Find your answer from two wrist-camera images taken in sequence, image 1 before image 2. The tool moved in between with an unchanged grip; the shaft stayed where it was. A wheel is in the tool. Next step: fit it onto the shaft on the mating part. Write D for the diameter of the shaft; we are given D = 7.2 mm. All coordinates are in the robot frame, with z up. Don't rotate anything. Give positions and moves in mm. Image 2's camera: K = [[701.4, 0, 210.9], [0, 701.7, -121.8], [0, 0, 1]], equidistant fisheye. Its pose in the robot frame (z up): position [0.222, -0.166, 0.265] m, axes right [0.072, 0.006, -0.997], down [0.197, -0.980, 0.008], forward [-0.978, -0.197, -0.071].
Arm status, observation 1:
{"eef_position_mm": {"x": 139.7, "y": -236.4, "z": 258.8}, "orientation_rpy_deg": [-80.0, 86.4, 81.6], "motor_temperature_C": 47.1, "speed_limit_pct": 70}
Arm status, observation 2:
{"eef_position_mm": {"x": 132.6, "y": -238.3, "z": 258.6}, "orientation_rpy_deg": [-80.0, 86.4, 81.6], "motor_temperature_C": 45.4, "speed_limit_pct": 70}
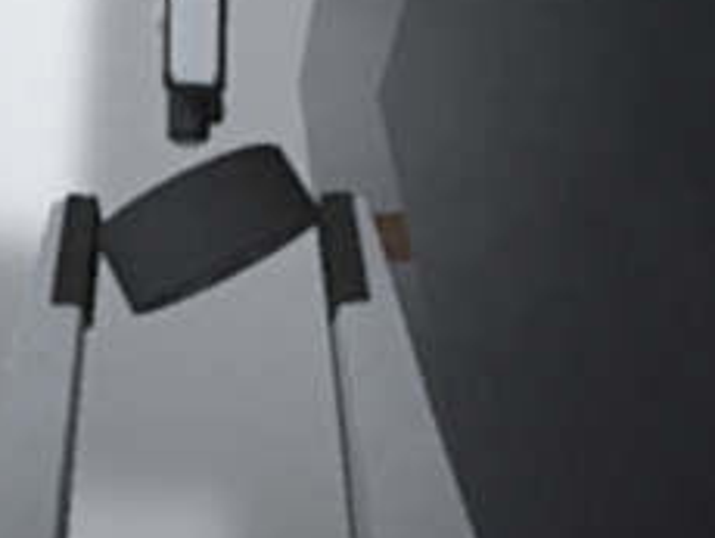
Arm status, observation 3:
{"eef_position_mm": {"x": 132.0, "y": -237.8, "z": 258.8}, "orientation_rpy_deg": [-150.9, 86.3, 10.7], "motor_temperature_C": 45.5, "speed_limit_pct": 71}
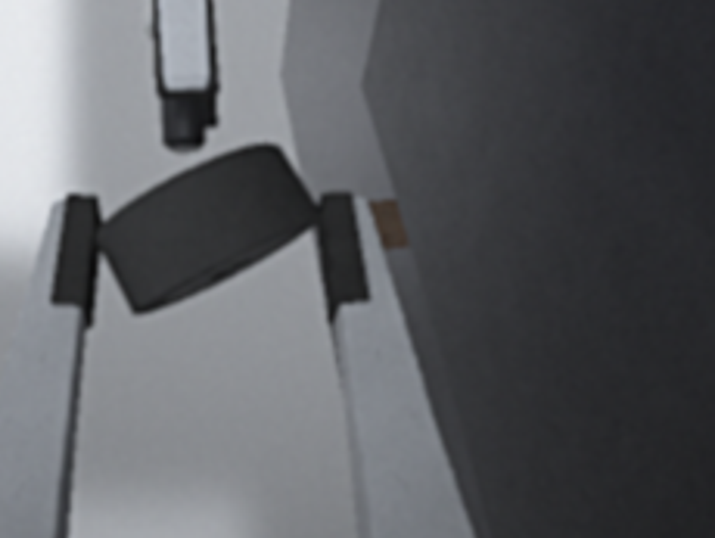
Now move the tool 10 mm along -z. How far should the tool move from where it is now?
{"x": 0.0, "y": 0.0, "z": -10.0}
